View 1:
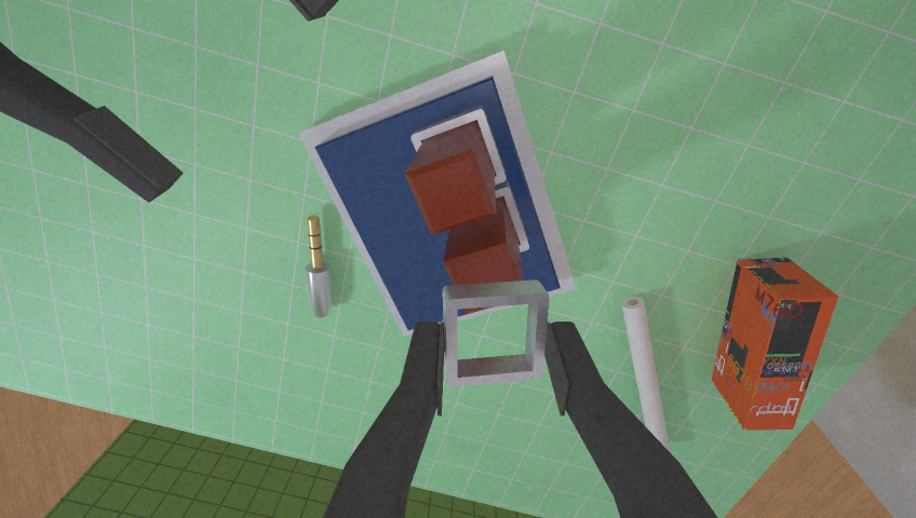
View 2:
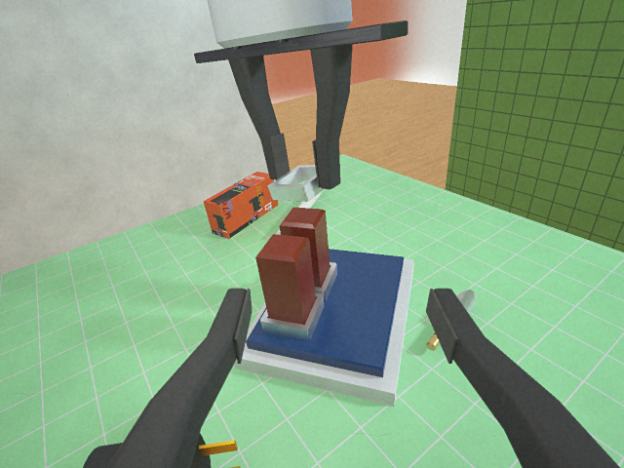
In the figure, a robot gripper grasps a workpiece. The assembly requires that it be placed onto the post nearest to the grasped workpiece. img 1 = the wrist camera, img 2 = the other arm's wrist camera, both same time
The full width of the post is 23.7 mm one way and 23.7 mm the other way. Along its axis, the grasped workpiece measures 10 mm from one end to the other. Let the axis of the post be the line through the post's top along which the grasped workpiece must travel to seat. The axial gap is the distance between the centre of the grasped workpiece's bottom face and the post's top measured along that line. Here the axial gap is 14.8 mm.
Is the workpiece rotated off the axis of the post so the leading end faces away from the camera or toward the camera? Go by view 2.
toward
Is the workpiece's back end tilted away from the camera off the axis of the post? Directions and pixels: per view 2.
yes
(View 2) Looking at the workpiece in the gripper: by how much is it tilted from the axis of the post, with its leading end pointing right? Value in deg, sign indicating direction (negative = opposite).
12
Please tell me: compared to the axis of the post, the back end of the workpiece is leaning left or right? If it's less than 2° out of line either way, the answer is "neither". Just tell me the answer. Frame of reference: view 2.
left
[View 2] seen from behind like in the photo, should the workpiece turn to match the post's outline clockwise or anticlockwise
anticlockwise
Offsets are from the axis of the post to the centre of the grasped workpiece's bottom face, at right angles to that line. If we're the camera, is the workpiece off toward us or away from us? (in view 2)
away from us
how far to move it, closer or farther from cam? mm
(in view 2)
closer, 7 mm
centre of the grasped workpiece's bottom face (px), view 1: (490, 325)
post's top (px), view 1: (485, 283)
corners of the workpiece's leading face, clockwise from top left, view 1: (442, 285), (540, 279), (533, 361), (443, 369)
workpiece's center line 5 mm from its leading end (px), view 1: (493, 333)
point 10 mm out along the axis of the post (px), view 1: (484, 297)
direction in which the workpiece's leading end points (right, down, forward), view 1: [-0.14, -0.37, 0.92]
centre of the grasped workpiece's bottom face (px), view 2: (305, 189)
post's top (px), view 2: (302, 215)
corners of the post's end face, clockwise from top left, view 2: (293, 207), (321, 209), (312, 224), (282, 221)
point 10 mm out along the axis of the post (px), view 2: (300, 201)
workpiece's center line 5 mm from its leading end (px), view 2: (303, 182)
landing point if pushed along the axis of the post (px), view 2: (307, 209)
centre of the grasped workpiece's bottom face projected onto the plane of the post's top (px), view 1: (490, 301)
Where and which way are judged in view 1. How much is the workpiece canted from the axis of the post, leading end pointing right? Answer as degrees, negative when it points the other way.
-12
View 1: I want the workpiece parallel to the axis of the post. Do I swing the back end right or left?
left
